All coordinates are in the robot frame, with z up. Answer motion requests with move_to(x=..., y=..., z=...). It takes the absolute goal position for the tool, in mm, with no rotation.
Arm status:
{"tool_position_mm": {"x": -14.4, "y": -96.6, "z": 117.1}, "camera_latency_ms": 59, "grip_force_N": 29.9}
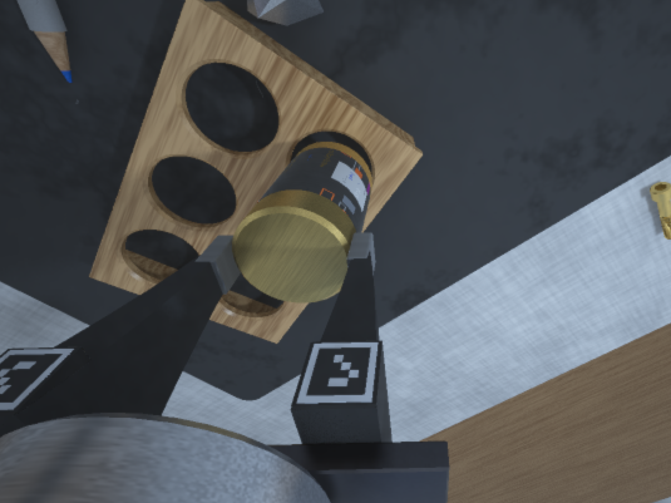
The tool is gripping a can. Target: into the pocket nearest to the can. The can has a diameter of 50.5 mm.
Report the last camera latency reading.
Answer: 59 ms

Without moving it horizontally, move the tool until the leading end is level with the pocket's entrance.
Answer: move_to(x=-14.4, y=-96.6, z=108.4)

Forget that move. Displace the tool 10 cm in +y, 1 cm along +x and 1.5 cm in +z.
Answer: move_to(x=-4.4, y=3.4, z=132.1)
